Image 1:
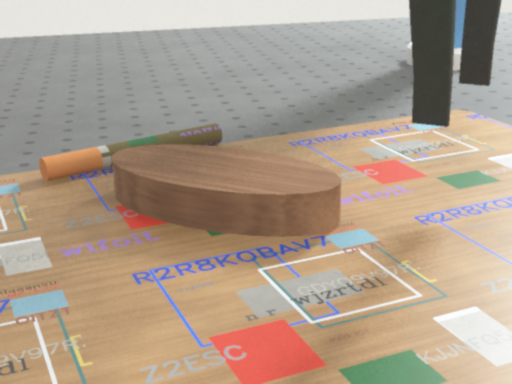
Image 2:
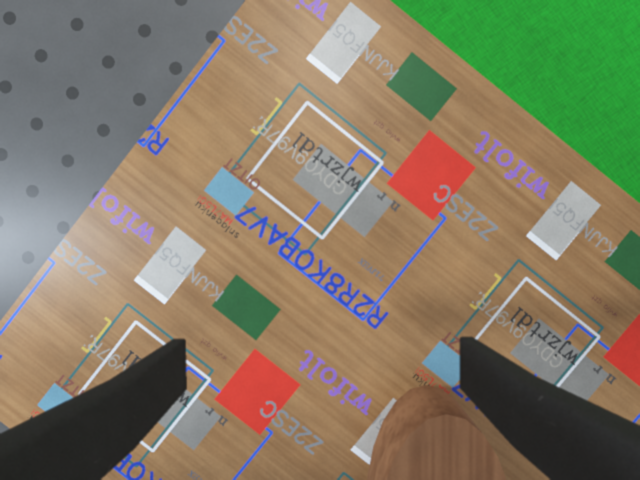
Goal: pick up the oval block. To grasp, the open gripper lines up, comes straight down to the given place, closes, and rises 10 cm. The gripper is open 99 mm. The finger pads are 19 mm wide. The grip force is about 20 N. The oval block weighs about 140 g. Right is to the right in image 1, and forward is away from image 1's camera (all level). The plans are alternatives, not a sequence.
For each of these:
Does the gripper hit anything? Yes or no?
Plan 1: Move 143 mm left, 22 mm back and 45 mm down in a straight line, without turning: Yes
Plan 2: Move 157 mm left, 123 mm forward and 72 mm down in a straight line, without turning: Yes
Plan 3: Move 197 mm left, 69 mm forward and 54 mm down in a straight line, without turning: Yes
